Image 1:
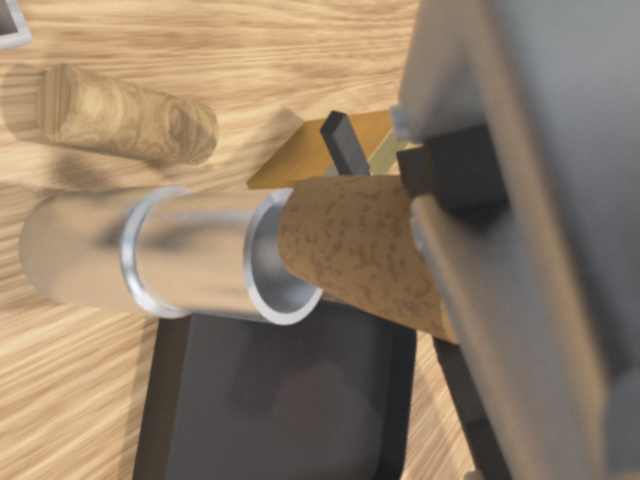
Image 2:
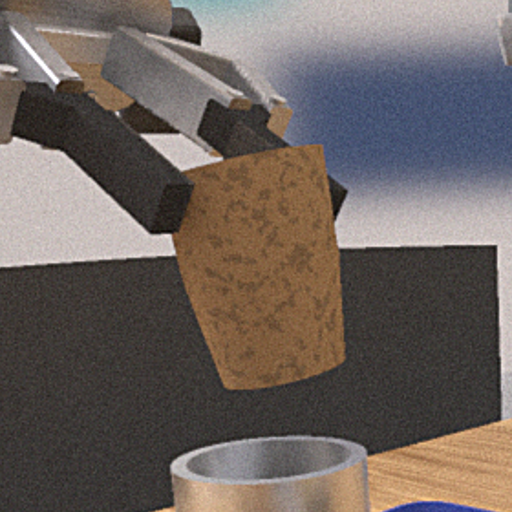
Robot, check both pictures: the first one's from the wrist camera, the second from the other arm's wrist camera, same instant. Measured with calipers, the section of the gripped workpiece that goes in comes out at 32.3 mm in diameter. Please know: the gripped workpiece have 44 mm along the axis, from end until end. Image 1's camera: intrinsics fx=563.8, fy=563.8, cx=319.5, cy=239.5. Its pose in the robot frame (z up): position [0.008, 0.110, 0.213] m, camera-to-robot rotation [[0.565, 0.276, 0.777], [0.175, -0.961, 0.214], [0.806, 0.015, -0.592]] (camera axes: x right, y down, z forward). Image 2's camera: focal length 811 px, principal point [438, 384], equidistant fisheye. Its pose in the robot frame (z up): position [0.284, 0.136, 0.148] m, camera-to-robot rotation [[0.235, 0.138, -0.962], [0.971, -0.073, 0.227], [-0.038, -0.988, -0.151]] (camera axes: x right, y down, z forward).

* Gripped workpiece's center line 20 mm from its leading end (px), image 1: [379, 242]
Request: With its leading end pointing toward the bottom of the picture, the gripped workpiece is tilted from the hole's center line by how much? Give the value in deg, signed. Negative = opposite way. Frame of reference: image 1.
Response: -10.0
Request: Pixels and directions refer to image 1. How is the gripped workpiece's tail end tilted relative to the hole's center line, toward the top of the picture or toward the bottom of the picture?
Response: Down
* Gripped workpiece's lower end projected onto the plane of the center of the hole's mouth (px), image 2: [289, 442]
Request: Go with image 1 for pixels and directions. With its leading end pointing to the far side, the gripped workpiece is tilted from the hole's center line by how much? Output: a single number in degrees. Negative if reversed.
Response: -1.3
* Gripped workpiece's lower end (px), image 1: [311, 227]
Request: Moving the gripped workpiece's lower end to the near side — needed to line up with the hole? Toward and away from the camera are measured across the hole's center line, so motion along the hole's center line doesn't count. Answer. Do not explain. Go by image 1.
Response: No
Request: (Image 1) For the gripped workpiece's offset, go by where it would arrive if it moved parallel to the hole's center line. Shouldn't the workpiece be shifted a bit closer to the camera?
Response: No
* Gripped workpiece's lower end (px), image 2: [284, 370]
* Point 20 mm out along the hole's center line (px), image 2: [260, 355]
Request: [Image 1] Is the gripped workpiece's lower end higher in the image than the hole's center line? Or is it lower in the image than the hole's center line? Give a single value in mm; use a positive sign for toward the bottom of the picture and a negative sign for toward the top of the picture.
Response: -7.9
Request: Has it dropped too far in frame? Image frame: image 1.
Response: No
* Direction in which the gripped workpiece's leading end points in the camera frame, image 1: [-0.80, -0.19, 0.57]
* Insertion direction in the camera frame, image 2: [0.04, 0.99, 0.15]
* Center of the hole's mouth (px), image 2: [268, 457]
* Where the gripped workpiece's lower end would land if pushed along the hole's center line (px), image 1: [265, 227]
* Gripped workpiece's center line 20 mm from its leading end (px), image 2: [263, 276]
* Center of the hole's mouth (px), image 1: [290, 256]
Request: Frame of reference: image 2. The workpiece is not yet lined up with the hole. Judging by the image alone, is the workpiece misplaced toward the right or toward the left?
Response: Toward the right
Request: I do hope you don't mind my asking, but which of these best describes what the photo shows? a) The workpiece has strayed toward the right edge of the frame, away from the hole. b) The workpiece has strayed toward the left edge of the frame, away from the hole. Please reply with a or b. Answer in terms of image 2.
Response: a
